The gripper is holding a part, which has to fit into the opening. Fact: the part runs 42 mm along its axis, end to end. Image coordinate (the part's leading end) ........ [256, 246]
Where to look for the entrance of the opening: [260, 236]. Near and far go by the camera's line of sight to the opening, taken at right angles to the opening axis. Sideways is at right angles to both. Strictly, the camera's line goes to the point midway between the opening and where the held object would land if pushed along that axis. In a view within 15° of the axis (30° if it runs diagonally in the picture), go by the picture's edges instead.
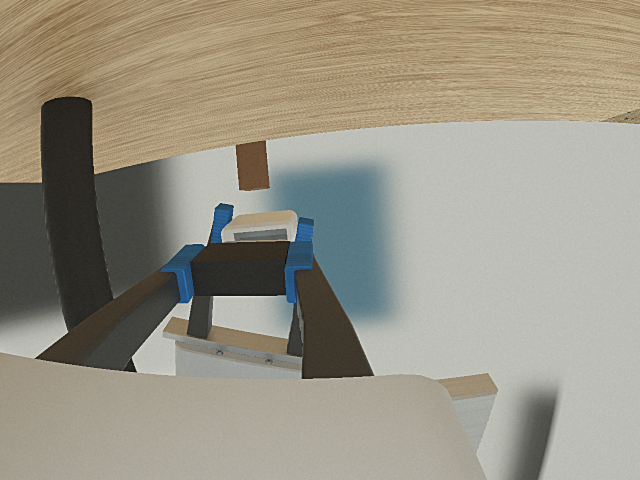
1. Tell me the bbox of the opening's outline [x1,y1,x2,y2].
[233, 228, 287, 245]
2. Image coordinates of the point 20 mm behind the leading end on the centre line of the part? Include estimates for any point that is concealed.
[248, 260]
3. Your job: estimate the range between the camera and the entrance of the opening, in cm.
20.0 cm
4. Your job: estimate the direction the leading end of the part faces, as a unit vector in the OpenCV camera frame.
[-0.01, -0.27, 0.96]
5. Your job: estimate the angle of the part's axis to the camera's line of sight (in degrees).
19
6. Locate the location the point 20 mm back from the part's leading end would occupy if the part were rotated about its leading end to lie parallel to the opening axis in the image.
[248, 259]
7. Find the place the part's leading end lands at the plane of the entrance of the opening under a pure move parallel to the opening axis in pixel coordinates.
[263, 233]
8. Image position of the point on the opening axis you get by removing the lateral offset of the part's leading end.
[252, 250]
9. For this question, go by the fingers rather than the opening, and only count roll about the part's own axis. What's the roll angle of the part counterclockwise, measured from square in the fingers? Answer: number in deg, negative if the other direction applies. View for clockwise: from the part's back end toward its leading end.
0
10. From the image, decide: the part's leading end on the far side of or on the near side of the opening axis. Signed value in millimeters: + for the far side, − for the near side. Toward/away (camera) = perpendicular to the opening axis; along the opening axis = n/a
-2.8
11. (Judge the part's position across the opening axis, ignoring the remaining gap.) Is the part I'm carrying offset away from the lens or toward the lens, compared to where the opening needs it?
It's offset toward the lens.
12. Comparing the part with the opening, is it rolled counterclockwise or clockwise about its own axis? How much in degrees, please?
3° clockwise
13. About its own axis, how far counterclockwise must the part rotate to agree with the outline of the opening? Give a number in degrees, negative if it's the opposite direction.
3
